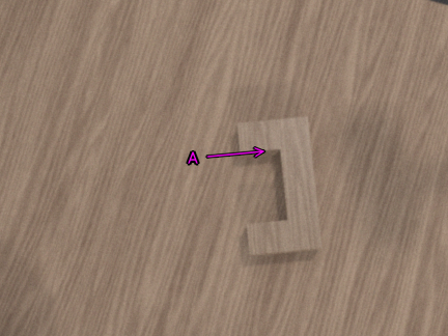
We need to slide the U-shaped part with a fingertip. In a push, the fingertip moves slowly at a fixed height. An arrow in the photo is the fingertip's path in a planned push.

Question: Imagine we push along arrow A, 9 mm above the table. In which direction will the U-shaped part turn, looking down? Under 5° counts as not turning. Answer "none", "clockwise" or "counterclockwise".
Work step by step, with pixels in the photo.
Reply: The push goes from (207, 156) to (263, 151).
In the photo, it goes mostly right.
The center of mass is at (285, 186).
The push's line passes above the center of mass.
Pushing right, above the center of mass, turns it clockwise.
Answer: clockwise
